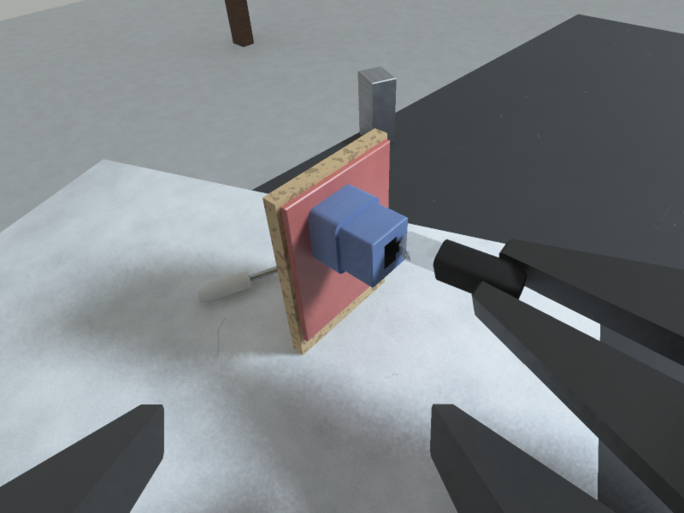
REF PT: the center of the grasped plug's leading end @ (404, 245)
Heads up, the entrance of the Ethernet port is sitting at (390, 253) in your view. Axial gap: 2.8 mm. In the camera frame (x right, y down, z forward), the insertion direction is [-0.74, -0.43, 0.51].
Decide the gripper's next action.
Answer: Tilt the grasped plug's back end 7° toward the bottom of the picture and 6° toward the viewer, pivoting on its tip. Twist it 21° clockwise, as seen from its back end. Move the grasped plug 5 mm toward the bottom of the picture and 2 mm toward the viewer. Then guide it straight in.
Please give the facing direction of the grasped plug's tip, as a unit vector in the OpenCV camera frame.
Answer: [-0.84, -0.35, 0.42]
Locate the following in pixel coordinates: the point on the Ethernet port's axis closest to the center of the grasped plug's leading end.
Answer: (396, 256)
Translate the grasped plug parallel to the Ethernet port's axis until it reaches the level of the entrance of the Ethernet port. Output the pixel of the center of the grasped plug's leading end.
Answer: (398, 242)
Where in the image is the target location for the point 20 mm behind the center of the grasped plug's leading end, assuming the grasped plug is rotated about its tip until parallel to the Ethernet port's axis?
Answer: (449, 269)
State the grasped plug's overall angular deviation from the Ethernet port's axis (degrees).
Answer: 9
